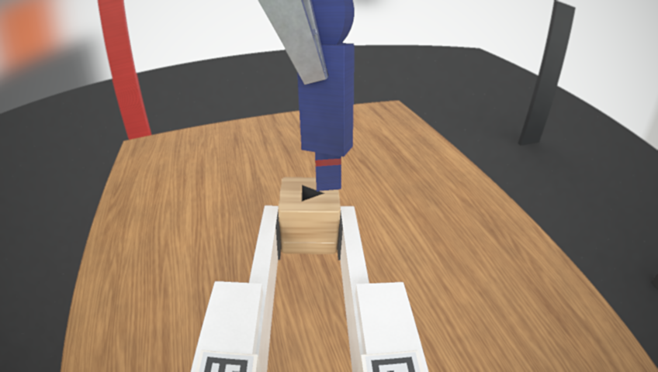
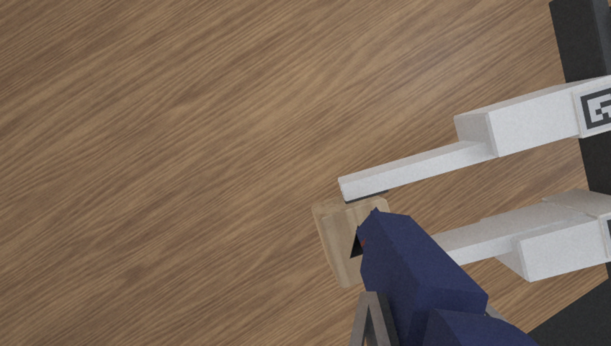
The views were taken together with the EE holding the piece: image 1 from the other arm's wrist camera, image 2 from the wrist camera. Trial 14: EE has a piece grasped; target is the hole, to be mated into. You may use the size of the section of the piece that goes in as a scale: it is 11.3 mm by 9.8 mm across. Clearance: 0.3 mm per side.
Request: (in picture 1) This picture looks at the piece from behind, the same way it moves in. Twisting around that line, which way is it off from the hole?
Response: Clockwise.
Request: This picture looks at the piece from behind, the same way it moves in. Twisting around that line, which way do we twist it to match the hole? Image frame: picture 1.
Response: Counterclockwise.
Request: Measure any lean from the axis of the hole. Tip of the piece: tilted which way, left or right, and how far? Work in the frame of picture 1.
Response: 3.2° to the right
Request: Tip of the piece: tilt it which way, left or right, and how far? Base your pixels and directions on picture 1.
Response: 3.2° to the left
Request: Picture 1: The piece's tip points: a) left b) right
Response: b
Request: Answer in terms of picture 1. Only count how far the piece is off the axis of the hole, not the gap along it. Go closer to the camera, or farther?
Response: Farther.
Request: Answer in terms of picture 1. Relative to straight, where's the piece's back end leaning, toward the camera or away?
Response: It's leaning away from the camera.
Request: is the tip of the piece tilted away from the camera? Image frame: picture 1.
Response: no
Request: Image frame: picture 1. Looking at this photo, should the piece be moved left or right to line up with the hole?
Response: It should be moved left.
